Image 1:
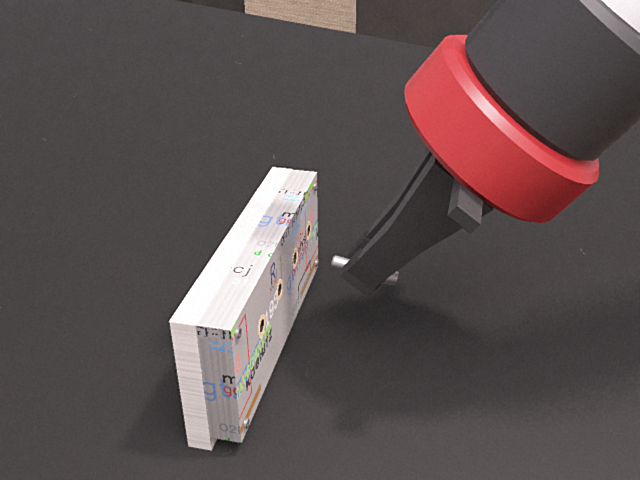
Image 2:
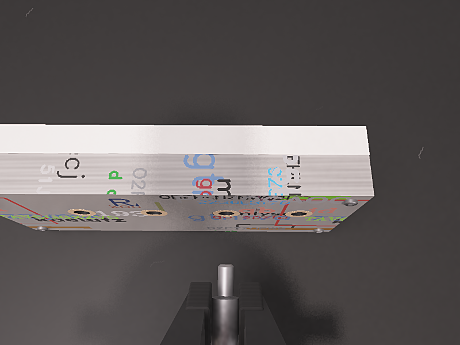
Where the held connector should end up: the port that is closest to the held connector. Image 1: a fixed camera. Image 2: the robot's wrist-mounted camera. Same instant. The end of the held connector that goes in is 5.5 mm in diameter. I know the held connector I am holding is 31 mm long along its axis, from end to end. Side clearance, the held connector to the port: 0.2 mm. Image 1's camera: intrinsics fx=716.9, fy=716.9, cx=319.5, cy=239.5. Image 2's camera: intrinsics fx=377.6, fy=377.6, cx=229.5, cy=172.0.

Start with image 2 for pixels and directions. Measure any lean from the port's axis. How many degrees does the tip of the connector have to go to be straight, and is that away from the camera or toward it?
10°, away from the camera
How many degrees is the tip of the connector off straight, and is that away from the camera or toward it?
10°, toward the camera
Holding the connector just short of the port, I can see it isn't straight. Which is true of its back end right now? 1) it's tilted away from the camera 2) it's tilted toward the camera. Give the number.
1
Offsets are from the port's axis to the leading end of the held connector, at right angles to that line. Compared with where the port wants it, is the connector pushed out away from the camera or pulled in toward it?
Pulled in
